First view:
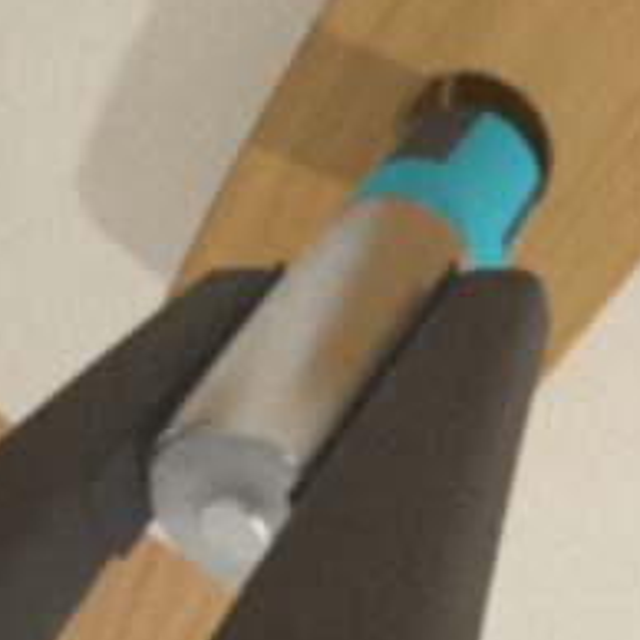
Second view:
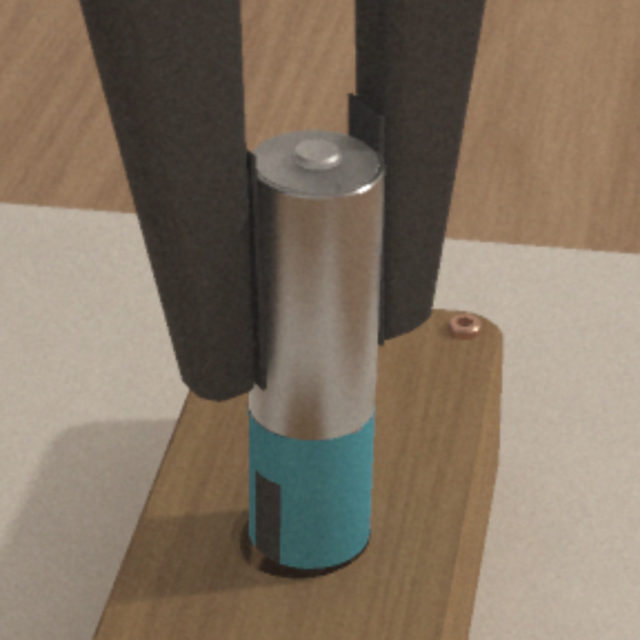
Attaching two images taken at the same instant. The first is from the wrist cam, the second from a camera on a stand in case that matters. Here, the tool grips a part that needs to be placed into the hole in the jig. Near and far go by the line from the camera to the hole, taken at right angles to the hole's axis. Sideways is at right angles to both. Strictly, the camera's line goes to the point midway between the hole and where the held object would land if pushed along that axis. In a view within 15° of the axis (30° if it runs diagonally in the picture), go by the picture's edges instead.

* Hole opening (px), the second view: (301, 532)
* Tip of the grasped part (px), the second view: (309, 531)
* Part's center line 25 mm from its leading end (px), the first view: (370, 313)
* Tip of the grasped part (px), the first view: (468, 176)
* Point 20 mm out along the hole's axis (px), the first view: (387, 245)
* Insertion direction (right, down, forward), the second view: [-0.02, 0.80, 0.60]
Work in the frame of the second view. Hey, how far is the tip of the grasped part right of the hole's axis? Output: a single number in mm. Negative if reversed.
1.0
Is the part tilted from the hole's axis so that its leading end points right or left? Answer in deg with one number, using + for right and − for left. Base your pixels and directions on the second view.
-2
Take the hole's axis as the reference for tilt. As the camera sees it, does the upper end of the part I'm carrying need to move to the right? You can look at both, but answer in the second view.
No
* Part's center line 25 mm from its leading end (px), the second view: (312, 358)
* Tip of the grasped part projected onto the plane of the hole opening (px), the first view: (473, 169)
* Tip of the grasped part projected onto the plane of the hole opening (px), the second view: (309, 541)
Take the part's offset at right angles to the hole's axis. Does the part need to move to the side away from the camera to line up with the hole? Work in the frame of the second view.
Yes
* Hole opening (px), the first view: (471, 149)
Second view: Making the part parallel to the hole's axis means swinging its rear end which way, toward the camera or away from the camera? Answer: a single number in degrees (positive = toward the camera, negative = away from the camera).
0
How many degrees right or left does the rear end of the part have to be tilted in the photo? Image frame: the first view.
2° left.
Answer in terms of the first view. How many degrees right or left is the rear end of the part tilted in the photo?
2° right.
